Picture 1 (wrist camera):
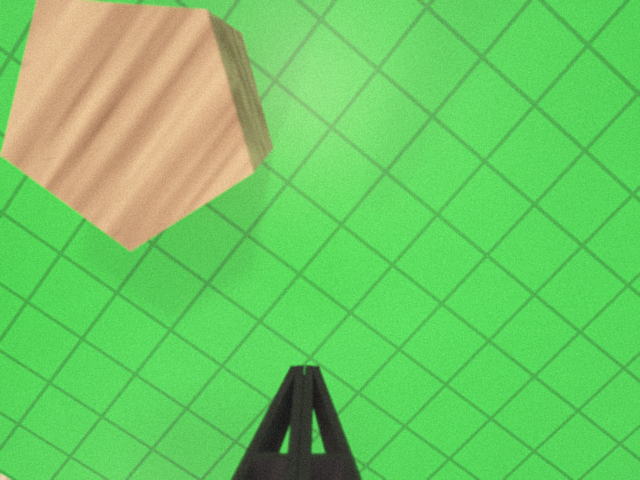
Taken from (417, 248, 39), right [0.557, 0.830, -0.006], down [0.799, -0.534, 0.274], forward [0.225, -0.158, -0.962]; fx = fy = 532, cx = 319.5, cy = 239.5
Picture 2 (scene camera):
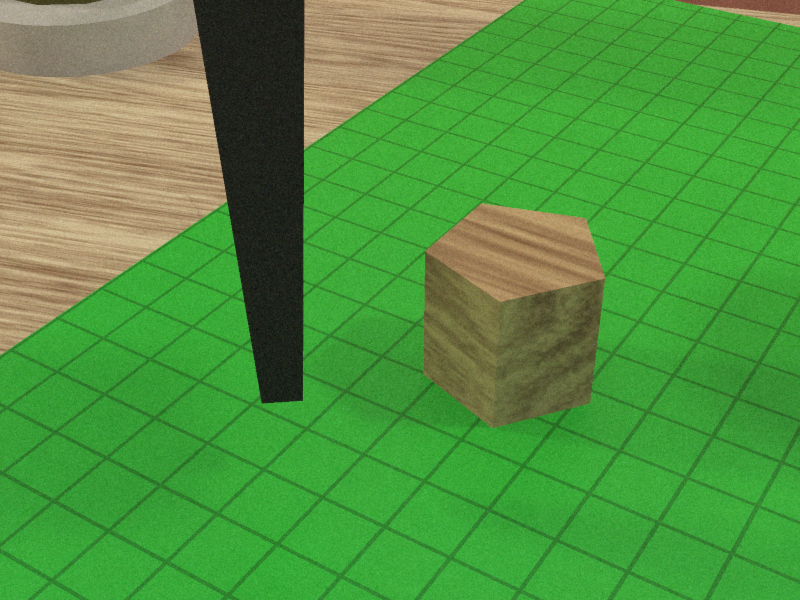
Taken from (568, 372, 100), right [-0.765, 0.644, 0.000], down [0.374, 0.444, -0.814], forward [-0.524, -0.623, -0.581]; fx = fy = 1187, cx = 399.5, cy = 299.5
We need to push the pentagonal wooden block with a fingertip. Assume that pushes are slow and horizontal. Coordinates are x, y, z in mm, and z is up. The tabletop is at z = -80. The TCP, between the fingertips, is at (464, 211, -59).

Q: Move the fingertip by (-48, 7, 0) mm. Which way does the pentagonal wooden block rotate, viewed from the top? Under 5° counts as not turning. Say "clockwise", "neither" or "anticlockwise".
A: neither

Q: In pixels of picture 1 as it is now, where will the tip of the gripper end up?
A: (193, 175)

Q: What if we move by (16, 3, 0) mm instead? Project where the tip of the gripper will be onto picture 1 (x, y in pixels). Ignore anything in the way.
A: (356, 432)

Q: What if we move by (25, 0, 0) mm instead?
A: (368, 466)

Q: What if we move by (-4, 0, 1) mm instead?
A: (294, 373)

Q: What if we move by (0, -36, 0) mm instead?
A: (170, 463)
